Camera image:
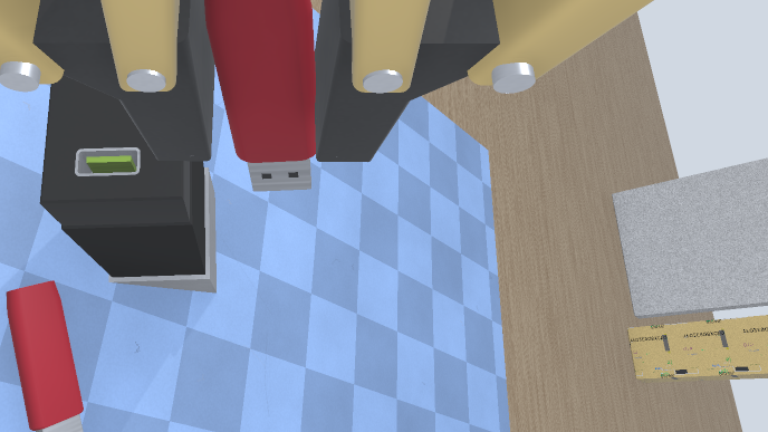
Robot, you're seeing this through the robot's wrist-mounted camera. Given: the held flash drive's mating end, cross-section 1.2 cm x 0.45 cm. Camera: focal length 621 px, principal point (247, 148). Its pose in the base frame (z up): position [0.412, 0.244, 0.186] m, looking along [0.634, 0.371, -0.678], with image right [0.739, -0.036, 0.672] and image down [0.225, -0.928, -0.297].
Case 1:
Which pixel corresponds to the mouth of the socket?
(107, 161)

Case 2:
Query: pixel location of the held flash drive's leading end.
(282, 182)

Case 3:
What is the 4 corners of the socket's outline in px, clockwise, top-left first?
(79, 151), (137, 149), (136, 172), (77, 173)

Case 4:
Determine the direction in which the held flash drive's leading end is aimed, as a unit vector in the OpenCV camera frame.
[0.12, 0.60, 0.79]

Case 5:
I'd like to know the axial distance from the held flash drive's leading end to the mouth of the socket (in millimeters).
4.0

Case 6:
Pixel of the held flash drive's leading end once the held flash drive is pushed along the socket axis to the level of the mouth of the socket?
(281, 188)

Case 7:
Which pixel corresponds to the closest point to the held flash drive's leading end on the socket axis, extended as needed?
(104, 155)

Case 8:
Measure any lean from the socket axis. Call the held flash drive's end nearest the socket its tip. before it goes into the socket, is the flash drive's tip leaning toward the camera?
yes

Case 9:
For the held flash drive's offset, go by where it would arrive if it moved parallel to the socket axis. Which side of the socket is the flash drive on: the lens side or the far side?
the lens side

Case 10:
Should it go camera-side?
No.

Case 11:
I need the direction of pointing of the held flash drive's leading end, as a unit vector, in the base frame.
[0.73, -0.27, -0.63]

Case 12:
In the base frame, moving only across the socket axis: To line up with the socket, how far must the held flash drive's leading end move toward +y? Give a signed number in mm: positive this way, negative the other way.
7.1

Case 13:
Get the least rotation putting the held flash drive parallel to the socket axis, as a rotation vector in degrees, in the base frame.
[12, 7, 10]

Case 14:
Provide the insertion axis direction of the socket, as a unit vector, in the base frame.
[0.66, 0.00, -0.75]

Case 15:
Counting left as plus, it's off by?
-35.1 mm

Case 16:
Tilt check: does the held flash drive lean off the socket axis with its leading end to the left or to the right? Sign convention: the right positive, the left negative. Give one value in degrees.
4

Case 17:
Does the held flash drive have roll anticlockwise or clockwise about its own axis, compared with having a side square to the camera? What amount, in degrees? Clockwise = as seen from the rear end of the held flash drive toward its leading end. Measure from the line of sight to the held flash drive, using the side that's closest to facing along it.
7° clockwise
